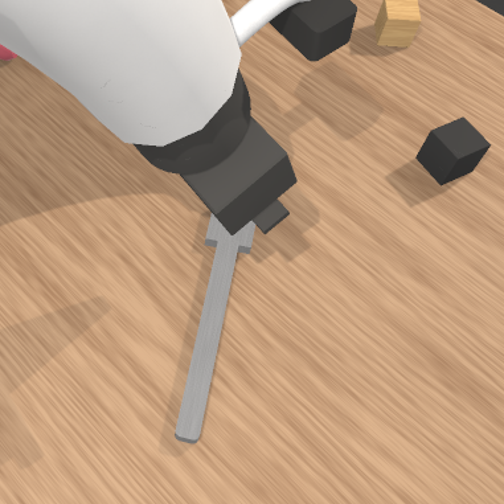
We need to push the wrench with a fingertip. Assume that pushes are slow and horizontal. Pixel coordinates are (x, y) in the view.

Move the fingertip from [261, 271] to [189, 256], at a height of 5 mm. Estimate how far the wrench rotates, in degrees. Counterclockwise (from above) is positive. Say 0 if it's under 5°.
25
